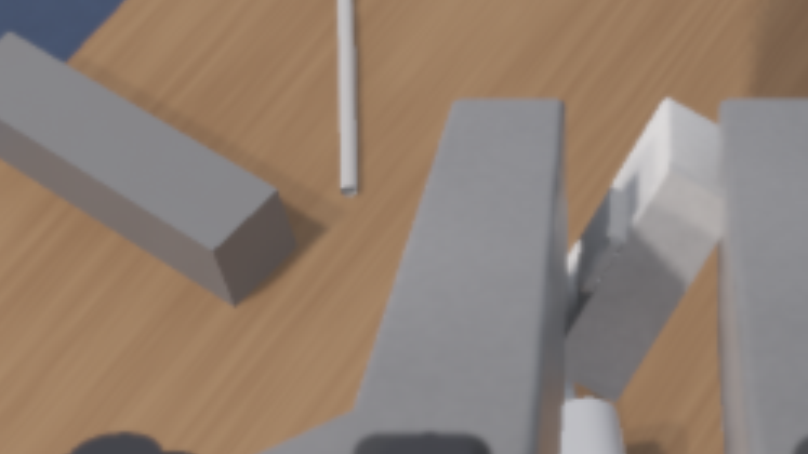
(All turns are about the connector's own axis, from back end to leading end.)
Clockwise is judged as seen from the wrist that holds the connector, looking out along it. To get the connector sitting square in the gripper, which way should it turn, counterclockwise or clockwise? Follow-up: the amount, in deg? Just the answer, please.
Counterclockwise, 30°
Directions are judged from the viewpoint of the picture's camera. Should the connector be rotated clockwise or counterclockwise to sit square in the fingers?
Counterclockwise
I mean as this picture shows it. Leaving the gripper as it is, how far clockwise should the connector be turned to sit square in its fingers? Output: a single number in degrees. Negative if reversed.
-30
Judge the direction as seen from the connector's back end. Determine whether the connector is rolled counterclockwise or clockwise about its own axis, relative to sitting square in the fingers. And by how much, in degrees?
Clockwise, 30°
